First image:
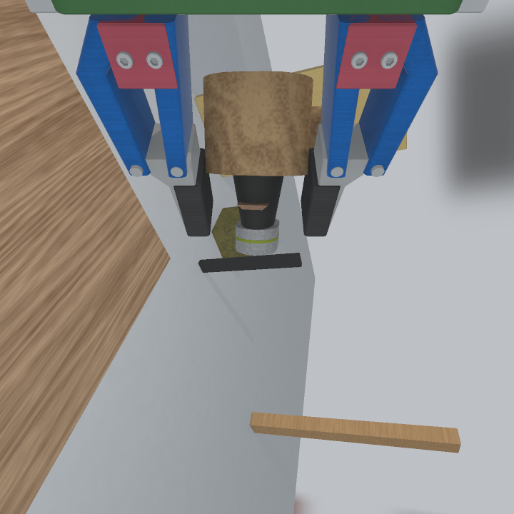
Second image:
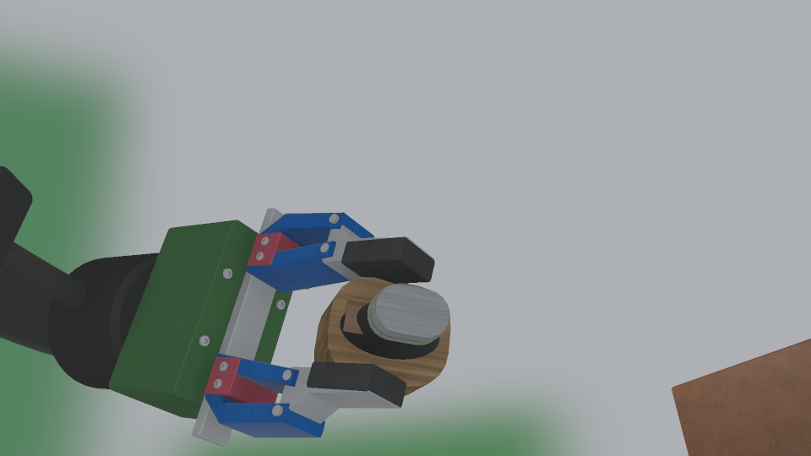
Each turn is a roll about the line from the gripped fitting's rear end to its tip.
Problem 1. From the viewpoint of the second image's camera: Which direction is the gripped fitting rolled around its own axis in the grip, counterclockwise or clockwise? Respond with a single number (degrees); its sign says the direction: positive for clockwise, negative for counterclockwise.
-7

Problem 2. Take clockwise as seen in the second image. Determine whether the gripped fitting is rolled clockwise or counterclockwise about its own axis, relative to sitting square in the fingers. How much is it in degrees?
Counterclockwise, 7 degrees
